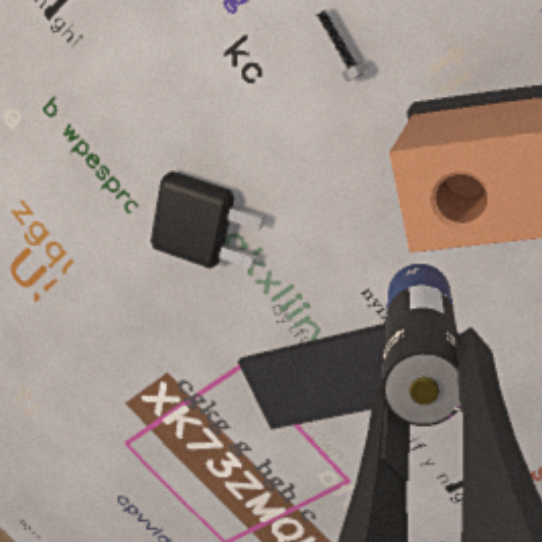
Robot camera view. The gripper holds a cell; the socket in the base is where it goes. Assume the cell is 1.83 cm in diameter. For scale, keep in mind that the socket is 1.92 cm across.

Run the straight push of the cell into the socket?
Not yet. Swing the cell's tail end 6 deg left and 10 deg farther from the camera, pivoting on its tip. Move the cell 4.7 mm right and 4.9 mm closer to the camera. Then slide it straight in.
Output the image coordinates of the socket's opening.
(461,200)
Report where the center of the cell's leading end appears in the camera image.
(419,293)
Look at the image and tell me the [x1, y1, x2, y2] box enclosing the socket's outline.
[435, 175, 487, 224]
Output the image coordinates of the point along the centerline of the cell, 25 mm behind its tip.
(420,323)
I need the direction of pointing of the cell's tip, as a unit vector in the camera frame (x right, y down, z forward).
[-0.01, -0.37, 0.93]
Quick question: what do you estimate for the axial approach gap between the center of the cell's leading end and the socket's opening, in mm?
71.1
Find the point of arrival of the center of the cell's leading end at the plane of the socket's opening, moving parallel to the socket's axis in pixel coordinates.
(445,208)
